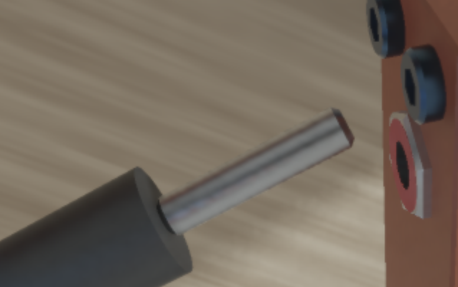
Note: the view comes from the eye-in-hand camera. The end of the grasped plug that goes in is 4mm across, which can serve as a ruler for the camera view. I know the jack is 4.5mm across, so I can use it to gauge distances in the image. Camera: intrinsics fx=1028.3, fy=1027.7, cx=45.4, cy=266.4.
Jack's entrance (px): x=402, y=165
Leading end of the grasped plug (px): x=347, y=123
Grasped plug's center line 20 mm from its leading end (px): x=144, y=229
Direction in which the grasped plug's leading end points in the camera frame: [0.84, -0.44, -0.31]
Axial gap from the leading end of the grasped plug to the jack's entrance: 0.0049 m
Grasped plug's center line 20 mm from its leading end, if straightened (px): x=118, y=168
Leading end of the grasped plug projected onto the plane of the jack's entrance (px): x=405, y=112

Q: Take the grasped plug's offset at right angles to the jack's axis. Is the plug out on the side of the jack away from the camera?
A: No

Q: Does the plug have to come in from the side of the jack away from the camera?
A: No

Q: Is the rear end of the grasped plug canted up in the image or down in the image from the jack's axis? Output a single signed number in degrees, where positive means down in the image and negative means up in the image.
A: 17

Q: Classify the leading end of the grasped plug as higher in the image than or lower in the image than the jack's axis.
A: Higher

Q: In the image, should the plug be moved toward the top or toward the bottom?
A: Bottom

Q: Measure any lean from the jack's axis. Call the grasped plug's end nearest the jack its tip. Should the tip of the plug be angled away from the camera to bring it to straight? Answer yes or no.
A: yes

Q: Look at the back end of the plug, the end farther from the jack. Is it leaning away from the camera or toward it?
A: Away
